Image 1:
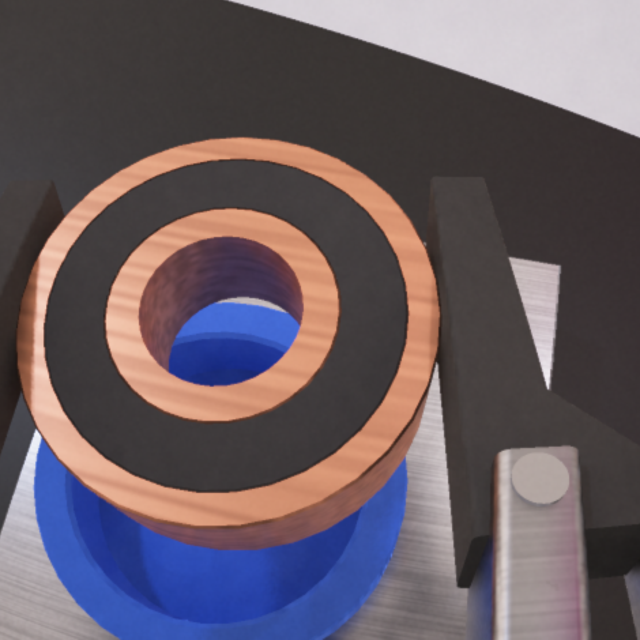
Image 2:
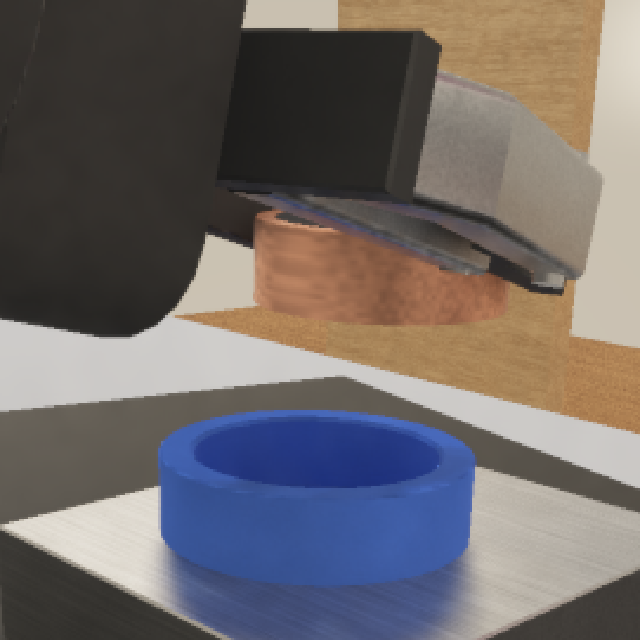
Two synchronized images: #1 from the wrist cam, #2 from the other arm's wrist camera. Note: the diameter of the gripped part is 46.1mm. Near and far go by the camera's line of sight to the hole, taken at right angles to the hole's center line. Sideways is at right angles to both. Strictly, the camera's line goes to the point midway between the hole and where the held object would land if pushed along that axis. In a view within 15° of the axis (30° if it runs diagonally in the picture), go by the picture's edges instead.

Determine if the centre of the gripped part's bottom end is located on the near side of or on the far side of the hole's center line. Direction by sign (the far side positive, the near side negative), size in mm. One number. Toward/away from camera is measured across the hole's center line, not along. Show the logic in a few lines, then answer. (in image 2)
Image 2: bottom at (379, 302), hole at (317, 448)
Image 1: bottom at (238, 361), hole at (212, 473)
Let g be the gap along the axis, d the offset away from image 2's camera, and s the offset to the right in image 2
s ≈ 10.5 mm
In image 2 it looks 26.9 mm out along the axis: 0.96 g + 0.28 d - 0.01 s = 26.9
In image 1 it looks 9.0 mm out along the axis: 0.3 g + 0.95 d - 0.13 s = 9.0
Solving: g = 27.5 mm, d = 2.2 mm
=> 2.2

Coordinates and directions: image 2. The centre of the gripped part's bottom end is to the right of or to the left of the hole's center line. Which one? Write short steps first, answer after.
Bottom at (379, 302), hole at (317, 448)
Gap along the axis ≈ 27.4 mm
Pushed straight in, it lands at (372, 447)
Its miss has a component of 55.4 px right
Scale that way ≈ 5.3 px/mm
Offset = 55.4 / 5.3 = 10.5 mm
=> Right

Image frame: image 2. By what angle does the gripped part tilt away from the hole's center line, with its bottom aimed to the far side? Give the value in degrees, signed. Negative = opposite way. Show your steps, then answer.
If it were straight, the gripped part would be seen about 81° from end-on
It's seen about 81° from end-on
Its top leans 81 - 81 = 0°
=> 0
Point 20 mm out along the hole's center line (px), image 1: (184, 435)
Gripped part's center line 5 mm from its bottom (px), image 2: (381, 274)
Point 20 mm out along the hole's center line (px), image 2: (320, 342)
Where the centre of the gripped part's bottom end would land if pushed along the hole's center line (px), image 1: (264, 428)
